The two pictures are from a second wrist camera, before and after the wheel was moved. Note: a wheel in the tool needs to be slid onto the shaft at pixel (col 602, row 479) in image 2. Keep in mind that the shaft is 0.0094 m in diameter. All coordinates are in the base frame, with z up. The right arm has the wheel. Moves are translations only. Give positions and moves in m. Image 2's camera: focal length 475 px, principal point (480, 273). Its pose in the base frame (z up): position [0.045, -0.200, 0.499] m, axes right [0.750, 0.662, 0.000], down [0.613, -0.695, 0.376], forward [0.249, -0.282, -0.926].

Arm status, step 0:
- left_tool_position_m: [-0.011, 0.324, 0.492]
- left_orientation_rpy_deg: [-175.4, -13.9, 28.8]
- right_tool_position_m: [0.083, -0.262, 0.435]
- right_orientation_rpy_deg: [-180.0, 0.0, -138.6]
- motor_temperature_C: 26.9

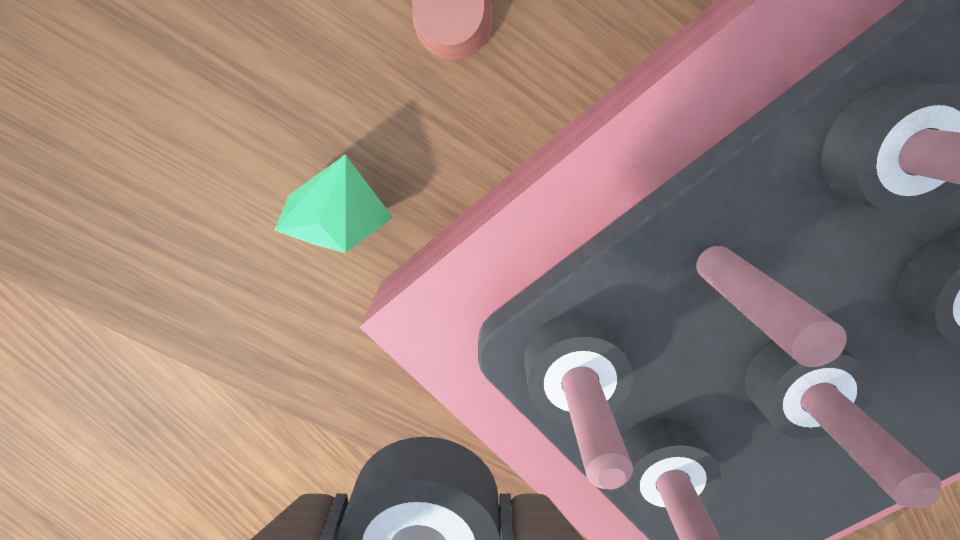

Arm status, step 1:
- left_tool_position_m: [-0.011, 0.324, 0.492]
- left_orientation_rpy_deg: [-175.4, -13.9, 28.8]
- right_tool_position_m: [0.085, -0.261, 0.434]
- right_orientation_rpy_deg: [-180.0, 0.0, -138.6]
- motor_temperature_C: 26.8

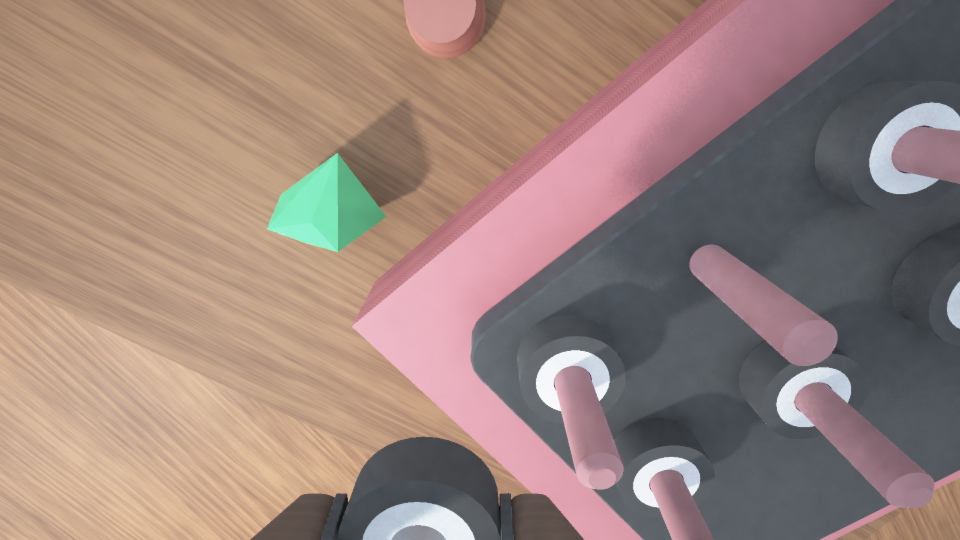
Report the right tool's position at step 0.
[0.083, -0.262, 0.435]
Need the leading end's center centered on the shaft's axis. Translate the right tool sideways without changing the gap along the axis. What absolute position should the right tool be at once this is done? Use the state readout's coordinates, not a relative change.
[0.110, -0.238, 0.434]
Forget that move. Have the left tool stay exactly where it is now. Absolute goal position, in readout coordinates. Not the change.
[-0.011, 0.324, 0.492]
